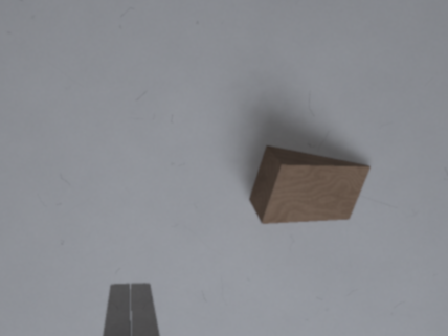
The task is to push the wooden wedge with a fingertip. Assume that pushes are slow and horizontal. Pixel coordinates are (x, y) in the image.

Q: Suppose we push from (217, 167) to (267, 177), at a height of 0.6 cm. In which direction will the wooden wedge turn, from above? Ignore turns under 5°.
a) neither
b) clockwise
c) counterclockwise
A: a
